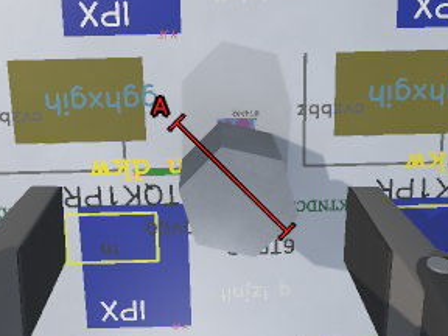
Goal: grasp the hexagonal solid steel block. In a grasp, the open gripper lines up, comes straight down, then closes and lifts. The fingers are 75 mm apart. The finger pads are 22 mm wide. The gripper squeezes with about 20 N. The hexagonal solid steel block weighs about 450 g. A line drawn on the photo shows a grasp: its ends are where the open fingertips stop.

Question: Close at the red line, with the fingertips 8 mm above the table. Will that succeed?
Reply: Yes
